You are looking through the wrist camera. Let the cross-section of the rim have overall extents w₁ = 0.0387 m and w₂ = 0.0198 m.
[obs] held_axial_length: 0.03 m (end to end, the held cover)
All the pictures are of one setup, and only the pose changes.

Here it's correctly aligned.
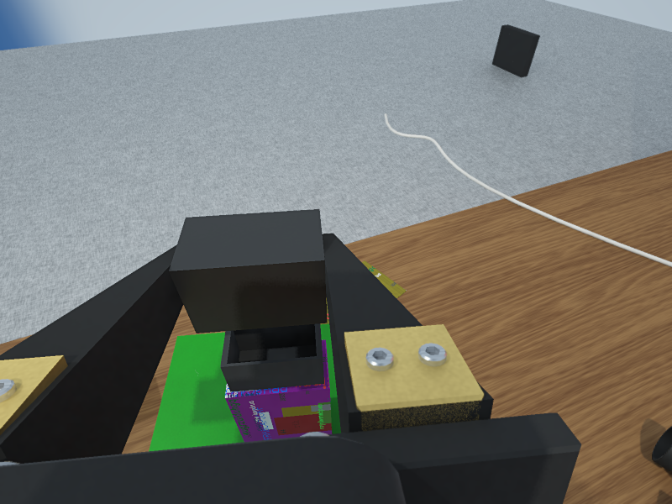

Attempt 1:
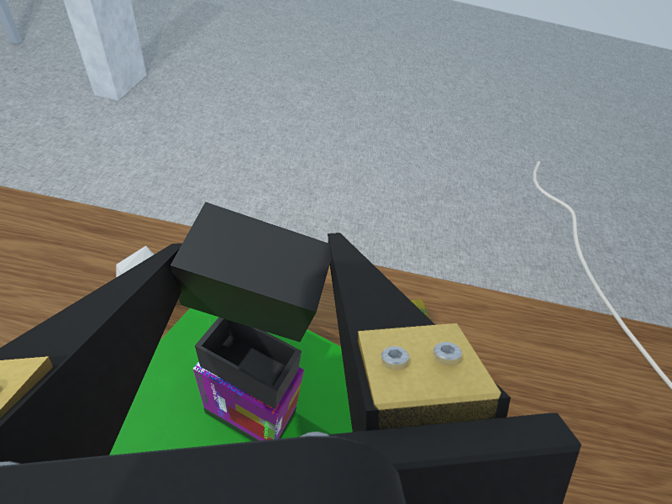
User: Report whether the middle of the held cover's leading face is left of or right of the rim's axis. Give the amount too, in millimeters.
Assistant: 1.8 mm right
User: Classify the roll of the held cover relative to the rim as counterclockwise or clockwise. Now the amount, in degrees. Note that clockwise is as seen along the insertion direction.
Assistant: 14.5° counterclockwise
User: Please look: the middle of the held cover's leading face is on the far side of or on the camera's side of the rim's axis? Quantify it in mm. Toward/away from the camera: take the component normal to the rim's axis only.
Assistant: 5.9 mm to the far side
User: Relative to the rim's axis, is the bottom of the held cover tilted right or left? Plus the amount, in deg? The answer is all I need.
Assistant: 3.4° left
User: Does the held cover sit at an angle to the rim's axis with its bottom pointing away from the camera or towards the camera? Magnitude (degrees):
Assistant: 11.2° away
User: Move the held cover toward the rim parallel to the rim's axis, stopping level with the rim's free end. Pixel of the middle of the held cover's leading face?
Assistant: (253, 335)

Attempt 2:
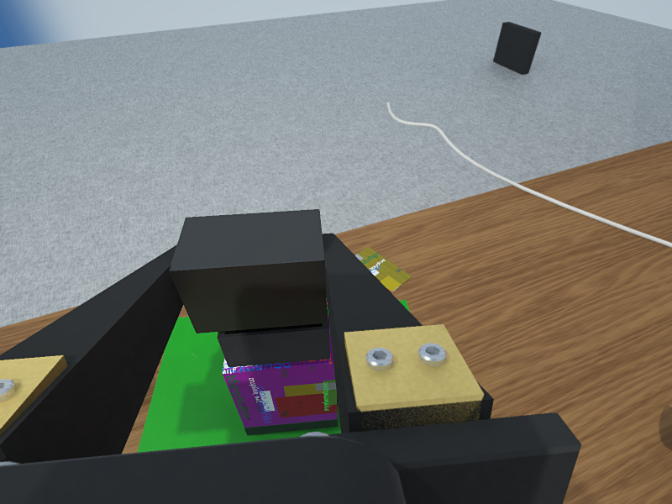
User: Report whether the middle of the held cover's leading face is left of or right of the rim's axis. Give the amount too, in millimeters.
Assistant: 2.8 mm left
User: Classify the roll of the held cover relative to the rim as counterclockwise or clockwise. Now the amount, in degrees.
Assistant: 0.0°
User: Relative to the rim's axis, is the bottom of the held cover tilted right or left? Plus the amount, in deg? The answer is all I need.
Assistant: 0.0°
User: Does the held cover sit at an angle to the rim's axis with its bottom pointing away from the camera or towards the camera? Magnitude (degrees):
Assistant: 0.0°
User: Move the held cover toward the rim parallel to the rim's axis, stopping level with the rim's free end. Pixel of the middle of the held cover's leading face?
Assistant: (266, 311)

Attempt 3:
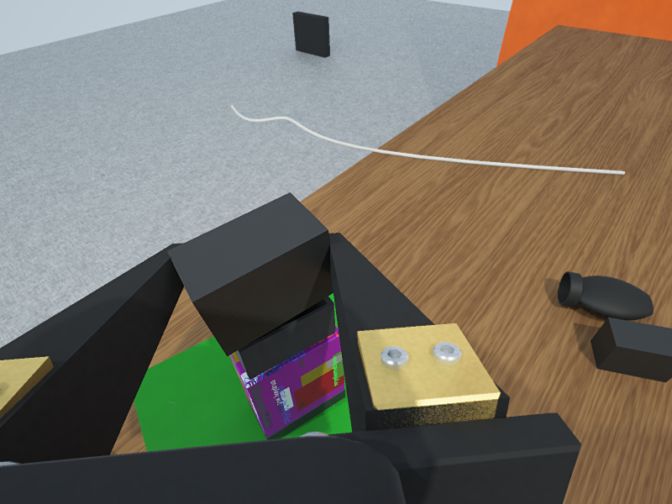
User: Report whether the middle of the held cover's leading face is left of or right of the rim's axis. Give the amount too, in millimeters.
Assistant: 1.7 mm left
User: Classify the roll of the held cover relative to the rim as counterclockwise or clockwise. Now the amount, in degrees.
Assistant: 0.7° counterclockwise
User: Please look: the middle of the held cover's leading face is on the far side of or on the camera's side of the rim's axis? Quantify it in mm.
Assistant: 2.8 mm to the camera's side
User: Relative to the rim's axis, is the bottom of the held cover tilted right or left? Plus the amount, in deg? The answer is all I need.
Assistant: 5.2° right
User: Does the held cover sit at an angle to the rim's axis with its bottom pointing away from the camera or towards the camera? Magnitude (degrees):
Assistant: 1.2° away
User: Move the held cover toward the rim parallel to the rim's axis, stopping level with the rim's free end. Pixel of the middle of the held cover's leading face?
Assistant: (274, 315)

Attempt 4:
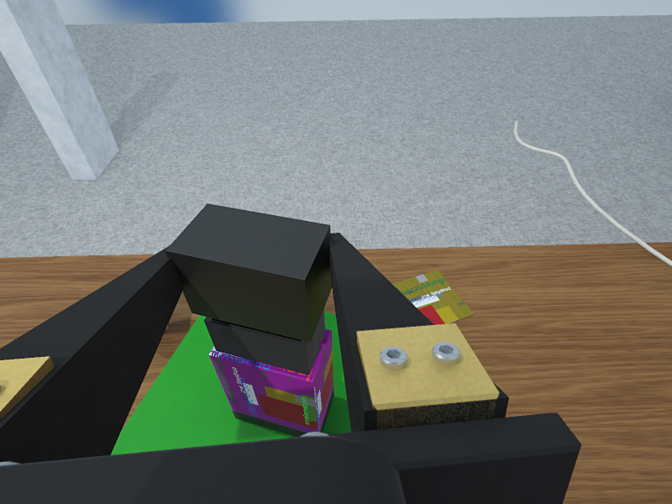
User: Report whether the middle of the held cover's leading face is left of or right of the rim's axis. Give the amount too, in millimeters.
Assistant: 0.5 mm right
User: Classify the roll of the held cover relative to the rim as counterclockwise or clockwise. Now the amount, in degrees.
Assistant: 0.0°
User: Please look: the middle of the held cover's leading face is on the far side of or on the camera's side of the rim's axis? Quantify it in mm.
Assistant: 0.2 mm to the camera's side
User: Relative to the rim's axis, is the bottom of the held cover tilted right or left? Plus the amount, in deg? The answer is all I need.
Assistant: 0.1° right
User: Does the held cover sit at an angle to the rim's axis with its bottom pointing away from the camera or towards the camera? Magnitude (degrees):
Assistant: 0.1° away
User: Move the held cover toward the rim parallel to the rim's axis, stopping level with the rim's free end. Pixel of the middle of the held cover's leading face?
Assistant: (266, 311)

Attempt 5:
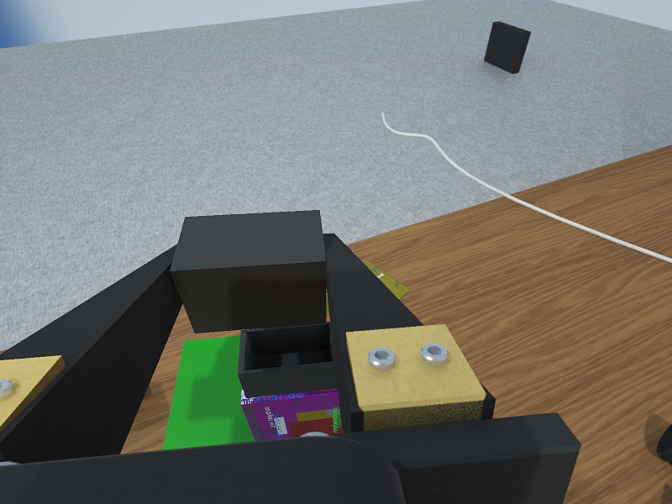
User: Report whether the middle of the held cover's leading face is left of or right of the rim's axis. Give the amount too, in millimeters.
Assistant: 6.1 mm left
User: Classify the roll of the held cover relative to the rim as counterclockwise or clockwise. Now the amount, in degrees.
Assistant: 0.1° clockwise
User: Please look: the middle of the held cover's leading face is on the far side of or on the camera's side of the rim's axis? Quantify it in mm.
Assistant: 3.8 mm to the far side
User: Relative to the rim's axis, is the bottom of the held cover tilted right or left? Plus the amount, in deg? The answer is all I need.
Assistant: 1.6° left
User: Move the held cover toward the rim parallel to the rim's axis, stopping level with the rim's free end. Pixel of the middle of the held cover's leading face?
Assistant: (271, 342)

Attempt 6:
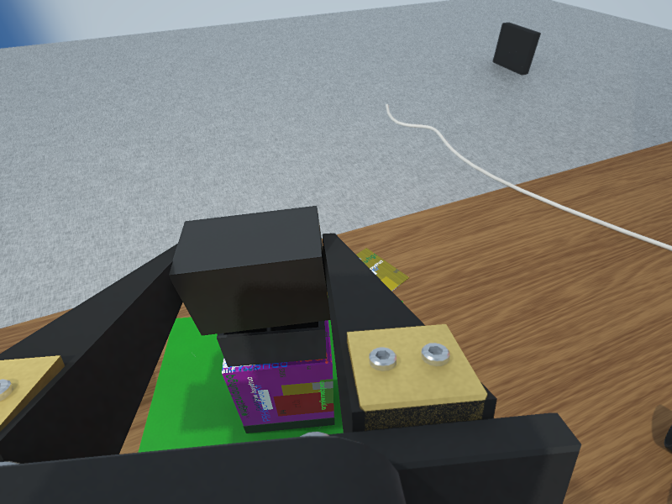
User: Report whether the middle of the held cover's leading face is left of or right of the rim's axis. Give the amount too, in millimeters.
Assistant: 0.6 mm left
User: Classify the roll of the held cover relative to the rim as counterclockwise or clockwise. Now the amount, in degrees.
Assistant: 0.0°
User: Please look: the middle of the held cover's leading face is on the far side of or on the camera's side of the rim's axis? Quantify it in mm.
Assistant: 2.6 mm to the camera's side
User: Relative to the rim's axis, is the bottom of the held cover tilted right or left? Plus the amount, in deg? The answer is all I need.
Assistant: 3.9° right
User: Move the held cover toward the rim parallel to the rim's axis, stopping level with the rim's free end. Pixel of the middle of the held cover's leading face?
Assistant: (271, 317)

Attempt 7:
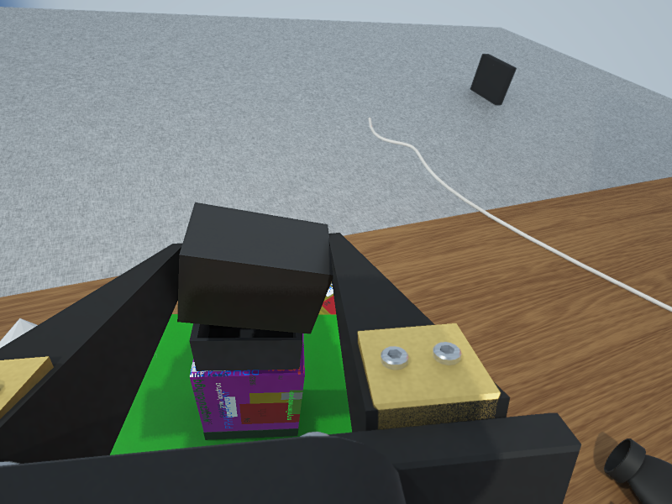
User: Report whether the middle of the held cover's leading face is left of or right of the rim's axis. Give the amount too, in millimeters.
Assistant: 0.4 mm right
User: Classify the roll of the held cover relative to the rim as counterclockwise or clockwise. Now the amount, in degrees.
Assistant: 0.2° counterclockwise
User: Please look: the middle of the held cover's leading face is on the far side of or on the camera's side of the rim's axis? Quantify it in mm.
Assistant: 0.1 mm to the camera's side
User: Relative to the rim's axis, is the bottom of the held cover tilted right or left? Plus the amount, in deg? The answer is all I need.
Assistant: 9.3° left
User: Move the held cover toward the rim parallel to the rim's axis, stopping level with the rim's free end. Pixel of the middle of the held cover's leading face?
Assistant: (250, 318)
